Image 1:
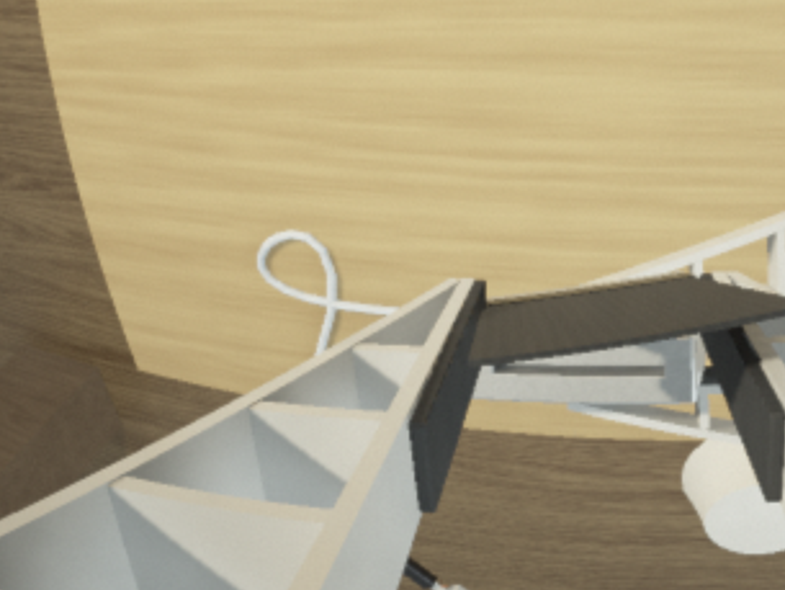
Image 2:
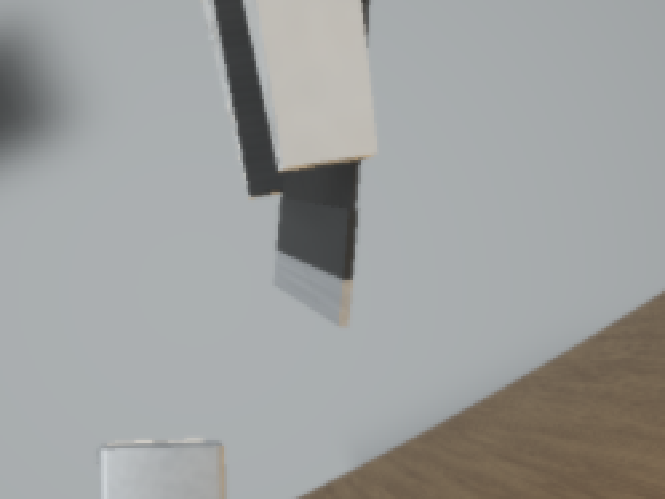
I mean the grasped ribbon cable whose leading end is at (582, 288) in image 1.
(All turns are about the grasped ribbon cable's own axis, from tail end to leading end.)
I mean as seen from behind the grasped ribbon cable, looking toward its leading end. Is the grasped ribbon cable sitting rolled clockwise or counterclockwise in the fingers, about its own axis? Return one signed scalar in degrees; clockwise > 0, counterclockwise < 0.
-6
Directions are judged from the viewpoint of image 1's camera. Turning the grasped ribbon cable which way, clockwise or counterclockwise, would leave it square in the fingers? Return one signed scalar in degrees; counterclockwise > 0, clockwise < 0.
-6
